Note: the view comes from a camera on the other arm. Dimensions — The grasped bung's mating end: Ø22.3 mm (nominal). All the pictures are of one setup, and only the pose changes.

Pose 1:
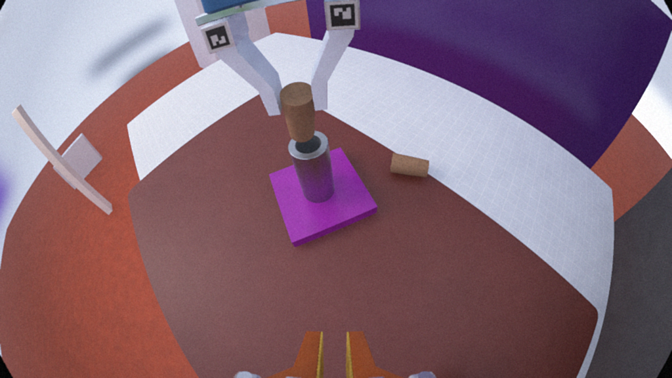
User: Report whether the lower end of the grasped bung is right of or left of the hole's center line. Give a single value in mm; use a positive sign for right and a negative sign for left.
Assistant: -3

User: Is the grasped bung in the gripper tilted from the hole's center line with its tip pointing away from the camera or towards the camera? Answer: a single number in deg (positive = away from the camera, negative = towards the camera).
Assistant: 12

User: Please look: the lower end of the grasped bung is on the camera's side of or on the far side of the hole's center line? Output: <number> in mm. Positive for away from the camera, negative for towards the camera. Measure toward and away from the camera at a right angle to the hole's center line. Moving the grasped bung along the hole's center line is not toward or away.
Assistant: 0

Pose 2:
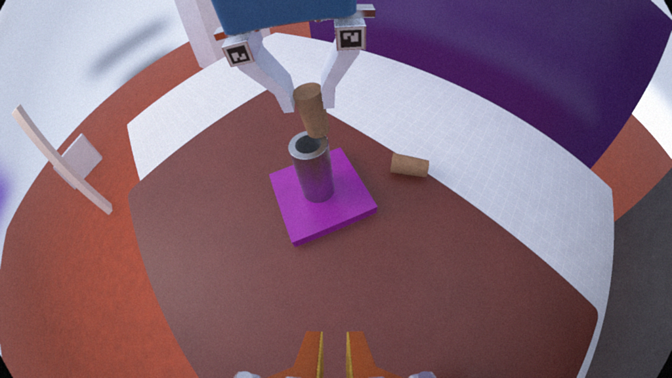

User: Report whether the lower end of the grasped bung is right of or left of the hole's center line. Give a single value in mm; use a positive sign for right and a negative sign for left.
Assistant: 11

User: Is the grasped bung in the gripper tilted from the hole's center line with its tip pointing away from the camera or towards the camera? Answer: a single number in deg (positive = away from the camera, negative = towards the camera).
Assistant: 2

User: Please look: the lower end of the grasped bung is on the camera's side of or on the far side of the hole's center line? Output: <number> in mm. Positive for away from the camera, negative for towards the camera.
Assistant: 14

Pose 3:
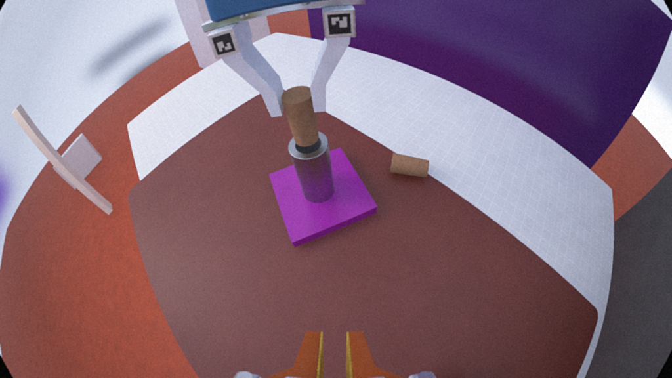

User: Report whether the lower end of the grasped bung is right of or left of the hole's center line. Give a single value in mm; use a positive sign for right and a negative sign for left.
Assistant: 0

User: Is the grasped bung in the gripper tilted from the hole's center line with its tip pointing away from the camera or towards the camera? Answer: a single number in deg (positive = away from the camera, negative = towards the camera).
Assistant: 0

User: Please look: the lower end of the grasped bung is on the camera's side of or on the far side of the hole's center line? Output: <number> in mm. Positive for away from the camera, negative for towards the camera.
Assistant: 0

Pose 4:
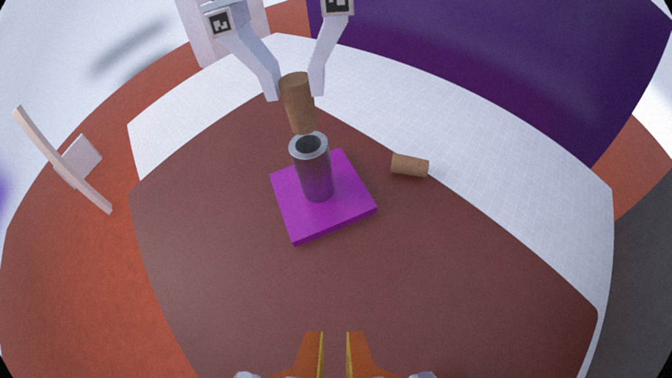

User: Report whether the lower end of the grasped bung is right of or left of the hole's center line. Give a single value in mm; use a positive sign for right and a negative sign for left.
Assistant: 0

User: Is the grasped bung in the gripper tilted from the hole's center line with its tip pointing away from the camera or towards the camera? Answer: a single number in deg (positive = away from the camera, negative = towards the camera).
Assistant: -2

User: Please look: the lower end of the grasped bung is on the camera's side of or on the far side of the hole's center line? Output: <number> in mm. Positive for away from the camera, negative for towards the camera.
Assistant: 0

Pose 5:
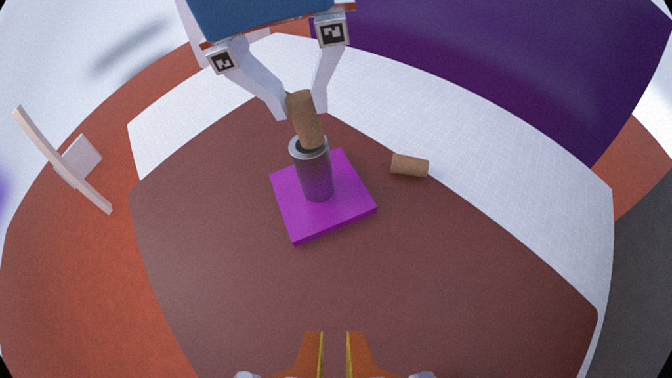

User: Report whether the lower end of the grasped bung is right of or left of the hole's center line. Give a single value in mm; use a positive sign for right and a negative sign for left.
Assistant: 4

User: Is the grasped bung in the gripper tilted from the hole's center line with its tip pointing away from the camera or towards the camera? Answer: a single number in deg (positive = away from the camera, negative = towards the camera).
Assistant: -10

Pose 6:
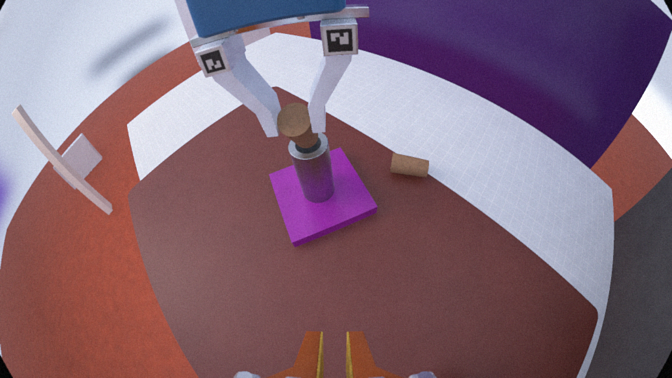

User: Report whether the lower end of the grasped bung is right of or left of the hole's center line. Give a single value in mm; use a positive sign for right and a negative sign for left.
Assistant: 0

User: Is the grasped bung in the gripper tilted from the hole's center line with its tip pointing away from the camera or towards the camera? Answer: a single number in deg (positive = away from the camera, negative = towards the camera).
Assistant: 31

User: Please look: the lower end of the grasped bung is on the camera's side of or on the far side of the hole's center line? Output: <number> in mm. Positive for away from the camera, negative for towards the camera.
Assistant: 0

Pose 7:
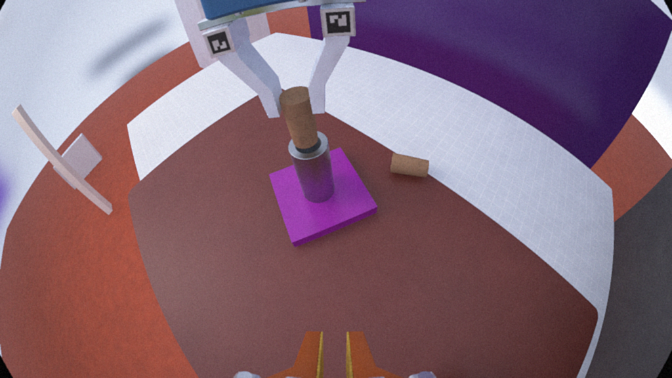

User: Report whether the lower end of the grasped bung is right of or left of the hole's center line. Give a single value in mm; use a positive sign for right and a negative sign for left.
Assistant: -1

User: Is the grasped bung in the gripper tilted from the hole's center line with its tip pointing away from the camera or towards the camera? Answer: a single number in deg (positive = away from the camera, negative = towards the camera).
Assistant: 0

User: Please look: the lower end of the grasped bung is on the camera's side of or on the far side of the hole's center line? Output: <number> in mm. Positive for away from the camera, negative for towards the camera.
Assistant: -5

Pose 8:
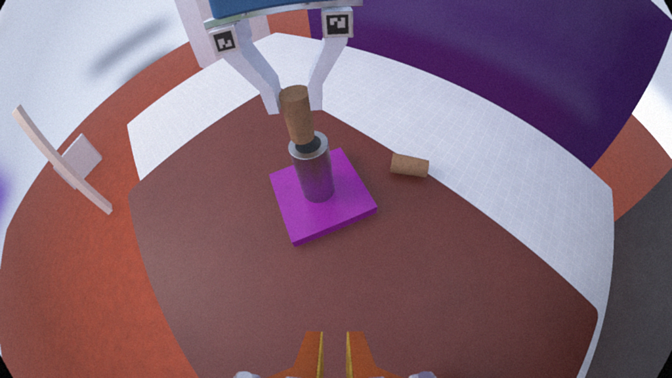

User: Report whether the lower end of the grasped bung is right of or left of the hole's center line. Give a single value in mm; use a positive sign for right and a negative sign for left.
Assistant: -3

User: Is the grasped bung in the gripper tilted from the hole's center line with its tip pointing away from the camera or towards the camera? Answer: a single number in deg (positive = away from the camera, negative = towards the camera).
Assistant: 0

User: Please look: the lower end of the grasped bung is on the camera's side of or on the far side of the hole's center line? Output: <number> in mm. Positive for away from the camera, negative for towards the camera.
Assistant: 4
